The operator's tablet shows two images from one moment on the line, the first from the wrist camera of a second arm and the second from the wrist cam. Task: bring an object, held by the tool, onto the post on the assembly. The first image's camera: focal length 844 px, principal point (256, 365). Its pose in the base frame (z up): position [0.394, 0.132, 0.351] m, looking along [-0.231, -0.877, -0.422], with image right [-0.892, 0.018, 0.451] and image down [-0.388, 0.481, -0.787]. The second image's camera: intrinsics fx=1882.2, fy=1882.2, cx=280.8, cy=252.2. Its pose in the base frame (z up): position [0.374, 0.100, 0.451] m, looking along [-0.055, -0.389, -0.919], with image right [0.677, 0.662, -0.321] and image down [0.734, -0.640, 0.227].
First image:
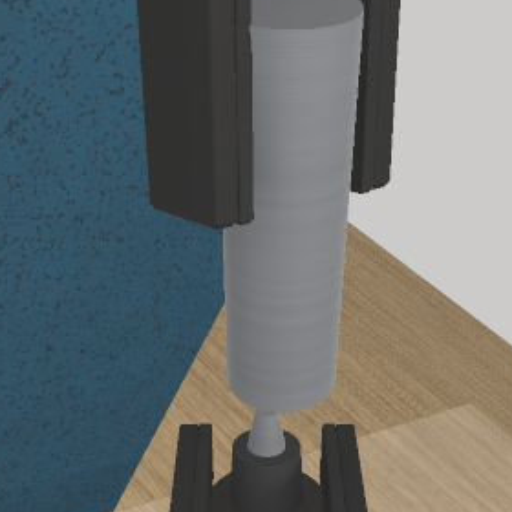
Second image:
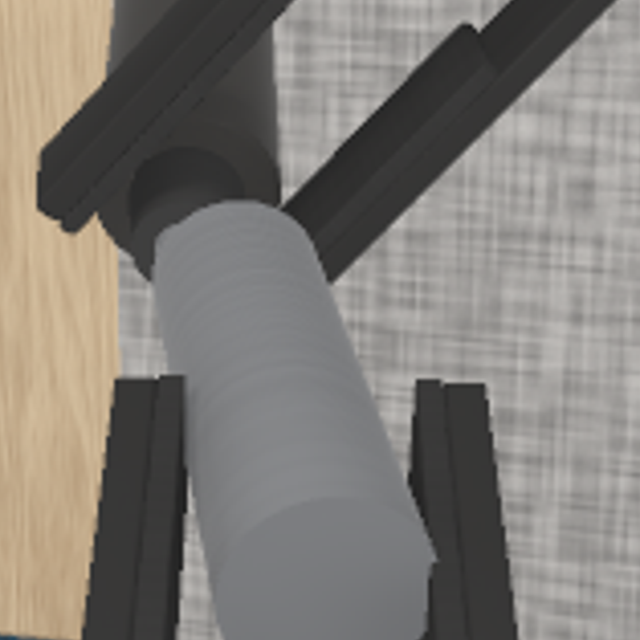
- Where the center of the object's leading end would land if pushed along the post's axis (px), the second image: (234, 212)

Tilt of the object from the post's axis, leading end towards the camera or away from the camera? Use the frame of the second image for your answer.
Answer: Away
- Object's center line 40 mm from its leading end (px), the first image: (288, 83)
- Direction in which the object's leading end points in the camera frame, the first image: [0.00, 0.77, 0.64]
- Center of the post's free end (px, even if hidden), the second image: (184, 286)
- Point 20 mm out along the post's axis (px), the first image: (266, 286)

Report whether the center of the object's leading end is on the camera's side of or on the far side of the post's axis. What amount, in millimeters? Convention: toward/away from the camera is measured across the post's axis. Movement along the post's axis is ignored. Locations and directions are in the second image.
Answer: Camera's side, 8 mm

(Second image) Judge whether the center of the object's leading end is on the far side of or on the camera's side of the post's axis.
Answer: Camera's side
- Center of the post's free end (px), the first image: (266, 410)
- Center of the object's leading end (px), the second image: (235, 277)
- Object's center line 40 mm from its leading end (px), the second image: (308, 529)
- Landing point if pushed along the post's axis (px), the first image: (280, 444)

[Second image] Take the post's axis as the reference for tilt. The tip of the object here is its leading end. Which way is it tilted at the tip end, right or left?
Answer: left

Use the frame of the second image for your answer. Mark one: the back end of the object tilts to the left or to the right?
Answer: right
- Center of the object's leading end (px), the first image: (281, 377)

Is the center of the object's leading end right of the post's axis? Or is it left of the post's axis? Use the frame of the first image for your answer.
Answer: Right

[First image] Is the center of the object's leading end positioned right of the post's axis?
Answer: Yes

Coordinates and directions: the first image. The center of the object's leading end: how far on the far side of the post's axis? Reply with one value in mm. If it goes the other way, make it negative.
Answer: -9

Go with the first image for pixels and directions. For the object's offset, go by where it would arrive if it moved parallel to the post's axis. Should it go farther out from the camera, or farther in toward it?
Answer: Farther out from the camera, 9 mm.

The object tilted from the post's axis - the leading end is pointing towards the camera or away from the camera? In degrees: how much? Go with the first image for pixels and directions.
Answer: Away, 11°

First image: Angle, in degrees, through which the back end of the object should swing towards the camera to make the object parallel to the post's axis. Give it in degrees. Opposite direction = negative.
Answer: -11
